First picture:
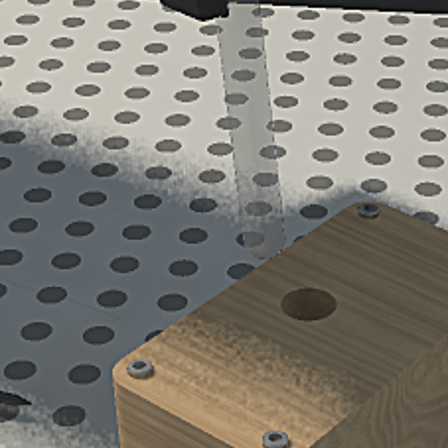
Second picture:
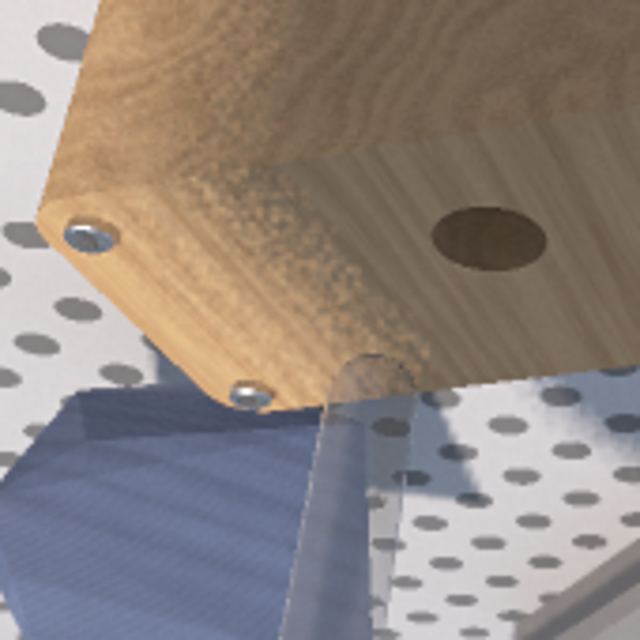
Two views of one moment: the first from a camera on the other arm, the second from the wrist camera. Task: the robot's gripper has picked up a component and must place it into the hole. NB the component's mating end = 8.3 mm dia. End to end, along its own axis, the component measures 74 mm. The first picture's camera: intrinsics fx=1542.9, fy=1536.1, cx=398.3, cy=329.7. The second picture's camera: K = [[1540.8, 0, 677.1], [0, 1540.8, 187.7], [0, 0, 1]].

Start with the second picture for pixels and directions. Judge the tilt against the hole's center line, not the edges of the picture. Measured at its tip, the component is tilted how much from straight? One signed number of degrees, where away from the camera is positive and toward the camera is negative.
+8°
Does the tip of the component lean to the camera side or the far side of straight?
It leans to the far side, by 8°.
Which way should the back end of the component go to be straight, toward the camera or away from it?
Away from the camera, by 8°.
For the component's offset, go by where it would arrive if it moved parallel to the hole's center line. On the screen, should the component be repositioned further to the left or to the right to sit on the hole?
It should be repositioned further to the right.
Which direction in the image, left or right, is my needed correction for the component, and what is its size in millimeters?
Right, 9.4 mm
